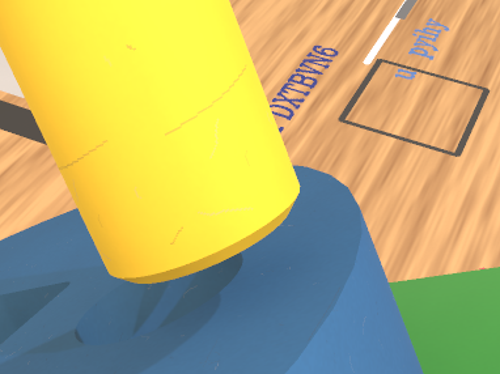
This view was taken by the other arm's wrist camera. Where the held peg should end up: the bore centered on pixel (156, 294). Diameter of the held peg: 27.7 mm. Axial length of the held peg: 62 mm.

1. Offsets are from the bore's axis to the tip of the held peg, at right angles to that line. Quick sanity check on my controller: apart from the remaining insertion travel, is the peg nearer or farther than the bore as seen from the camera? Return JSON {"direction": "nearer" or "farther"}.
{"direction": "nearer"}

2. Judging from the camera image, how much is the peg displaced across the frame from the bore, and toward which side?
9.6 mm toward the right

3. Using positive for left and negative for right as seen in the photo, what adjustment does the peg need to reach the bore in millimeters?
+9.6 mm

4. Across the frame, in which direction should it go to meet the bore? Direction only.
left
